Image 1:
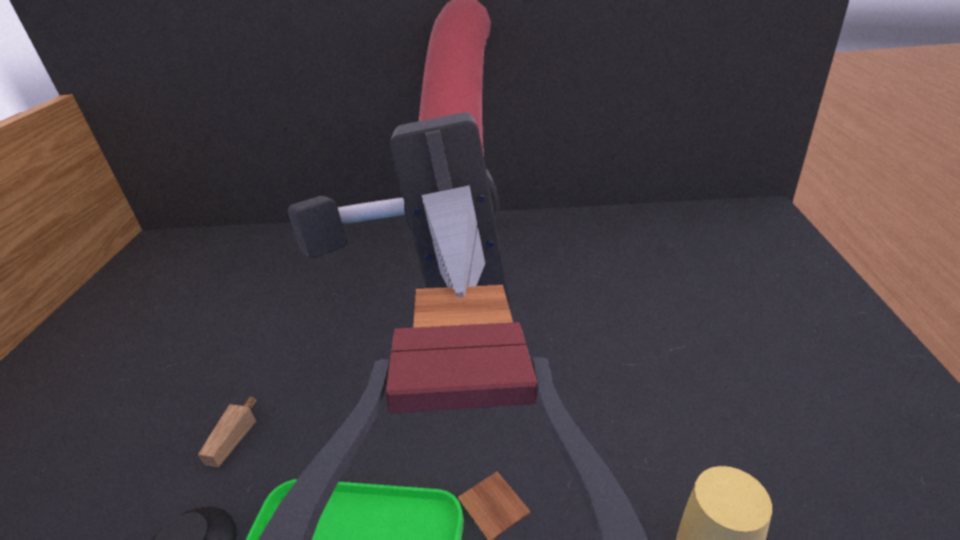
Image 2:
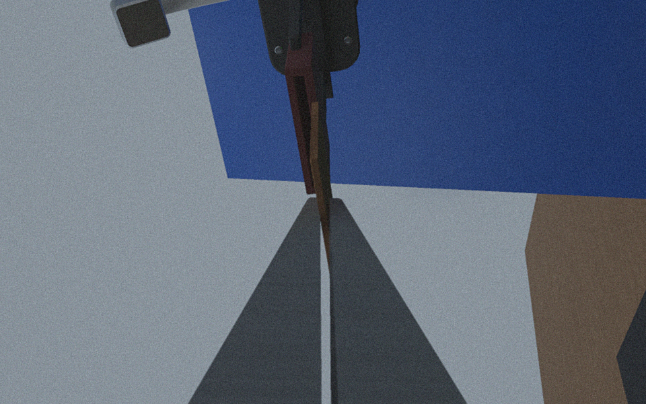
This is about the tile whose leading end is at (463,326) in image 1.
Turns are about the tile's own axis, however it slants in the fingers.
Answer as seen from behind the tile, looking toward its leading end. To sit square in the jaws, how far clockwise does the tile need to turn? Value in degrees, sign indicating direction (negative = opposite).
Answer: 9.9

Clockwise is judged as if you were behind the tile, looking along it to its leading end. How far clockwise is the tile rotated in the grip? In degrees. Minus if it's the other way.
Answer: -9.9
